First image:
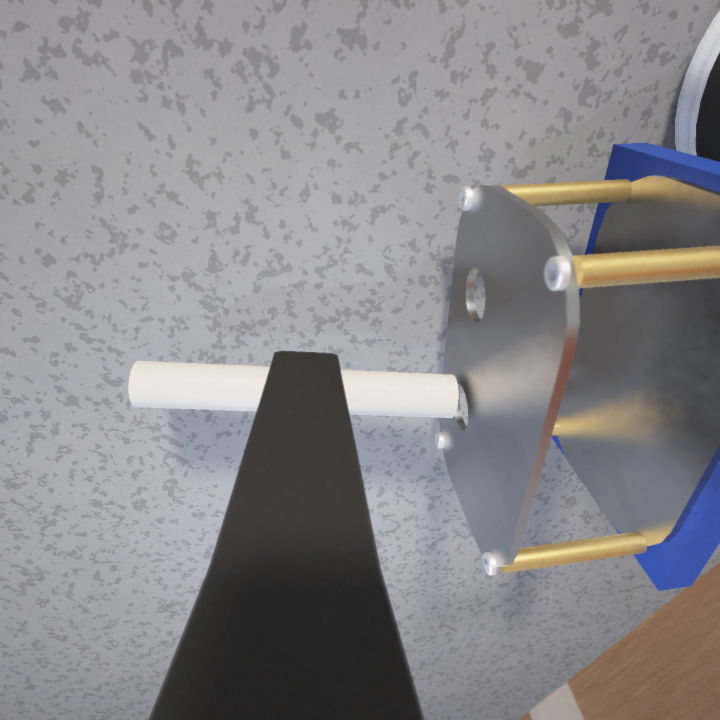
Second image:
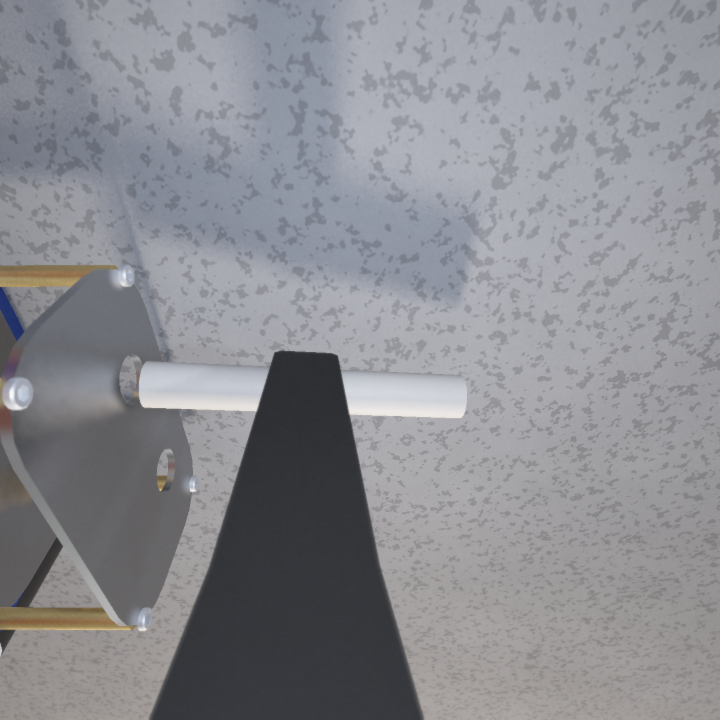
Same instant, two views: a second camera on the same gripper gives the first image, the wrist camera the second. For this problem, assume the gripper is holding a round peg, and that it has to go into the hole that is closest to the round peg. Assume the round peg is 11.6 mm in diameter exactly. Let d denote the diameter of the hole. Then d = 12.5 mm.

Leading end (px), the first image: (451, 396)
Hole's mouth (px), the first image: (460, 406)
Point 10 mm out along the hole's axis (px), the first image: (423, 410)
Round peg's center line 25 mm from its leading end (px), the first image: (358, 392)
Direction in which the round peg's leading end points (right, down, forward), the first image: [0.99, 0.05, 0.11]
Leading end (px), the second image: (146, 384)
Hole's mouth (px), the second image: (132, 379)
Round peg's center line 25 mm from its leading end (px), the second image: (249, 388)
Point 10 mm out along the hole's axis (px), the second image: (173, 379)
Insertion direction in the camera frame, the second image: [-1.00, 0.00, 0.01]
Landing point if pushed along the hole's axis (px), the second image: (138, 384)
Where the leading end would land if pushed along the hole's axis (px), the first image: (459, 395)
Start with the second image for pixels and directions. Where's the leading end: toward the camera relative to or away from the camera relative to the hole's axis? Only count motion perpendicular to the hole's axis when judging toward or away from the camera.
Away
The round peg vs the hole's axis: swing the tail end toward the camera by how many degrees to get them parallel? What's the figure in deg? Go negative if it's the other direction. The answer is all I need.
7
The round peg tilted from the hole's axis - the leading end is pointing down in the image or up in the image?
Up
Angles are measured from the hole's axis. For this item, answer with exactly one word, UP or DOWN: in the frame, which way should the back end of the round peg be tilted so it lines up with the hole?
UP
